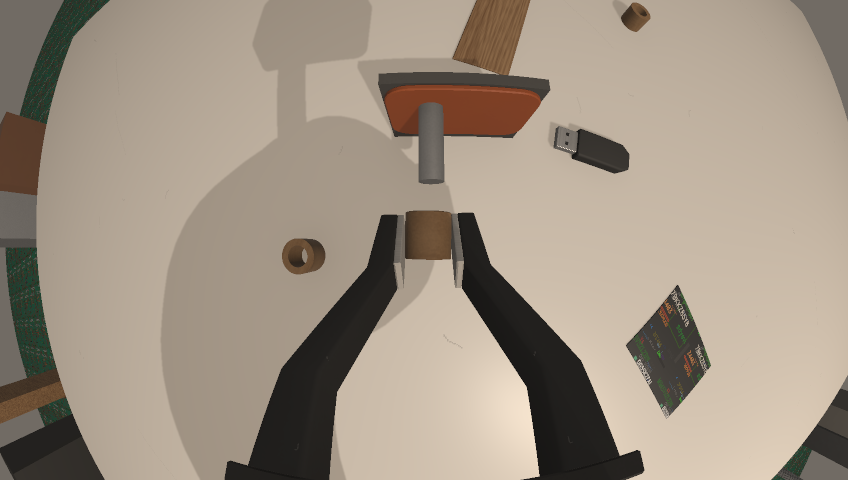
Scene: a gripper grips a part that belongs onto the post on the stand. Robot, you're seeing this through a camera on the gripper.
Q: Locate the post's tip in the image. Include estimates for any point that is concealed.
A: (431, 181)
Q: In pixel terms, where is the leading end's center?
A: (428, 212)
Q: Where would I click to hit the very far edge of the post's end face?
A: (431, 184)
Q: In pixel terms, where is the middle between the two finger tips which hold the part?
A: (427, 227)
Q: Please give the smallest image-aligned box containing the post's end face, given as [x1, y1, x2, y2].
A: [418, 179, 444, 184]
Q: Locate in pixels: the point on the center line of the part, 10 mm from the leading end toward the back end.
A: (428, 240)
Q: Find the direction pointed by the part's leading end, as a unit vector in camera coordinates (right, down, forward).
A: [0.02, -1.00, 0.00]
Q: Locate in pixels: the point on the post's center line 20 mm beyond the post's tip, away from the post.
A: (431, 235)
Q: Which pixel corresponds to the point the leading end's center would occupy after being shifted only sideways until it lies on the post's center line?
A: (431, 212)
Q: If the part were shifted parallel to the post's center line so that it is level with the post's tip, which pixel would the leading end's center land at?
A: (428, 181)
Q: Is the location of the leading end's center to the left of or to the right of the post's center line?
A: Left
